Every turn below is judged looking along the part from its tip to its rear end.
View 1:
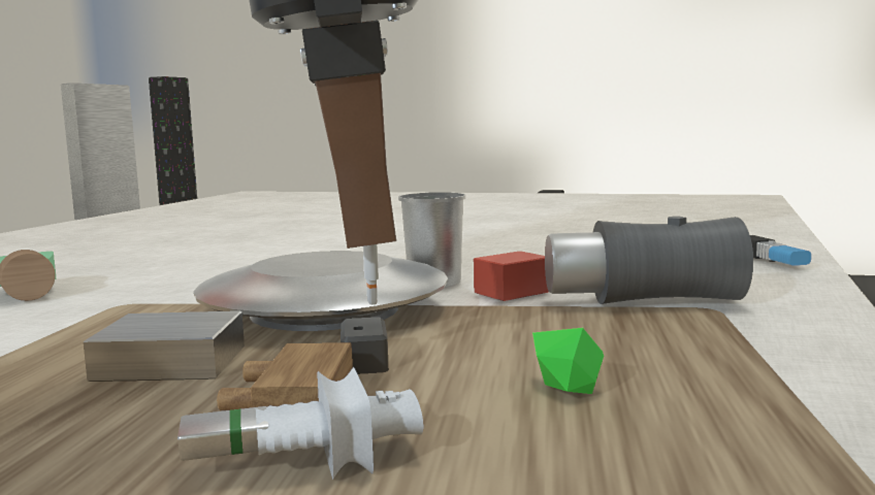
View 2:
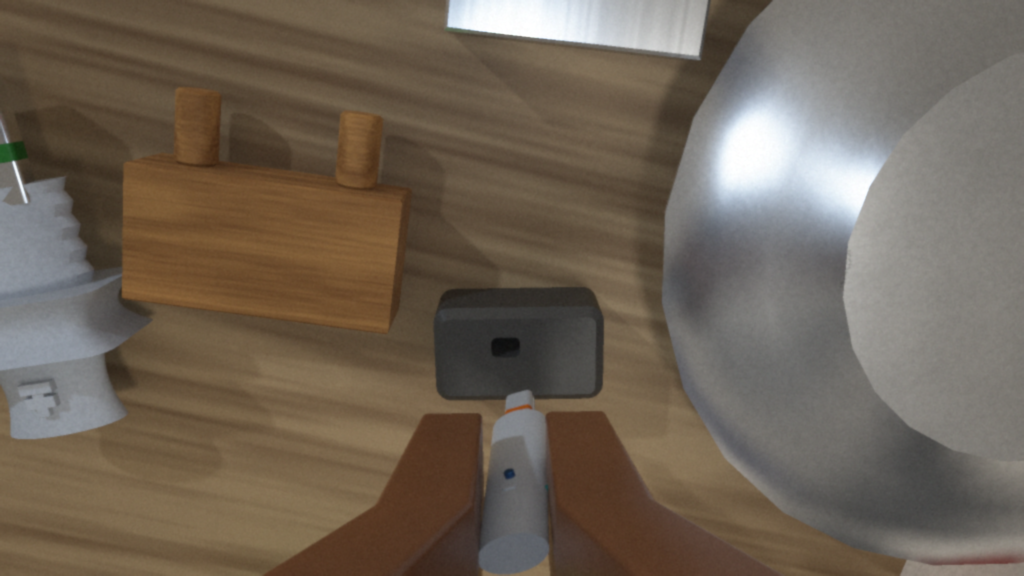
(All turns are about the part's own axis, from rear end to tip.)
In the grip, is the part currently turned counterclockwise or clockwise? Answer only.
Clockwise
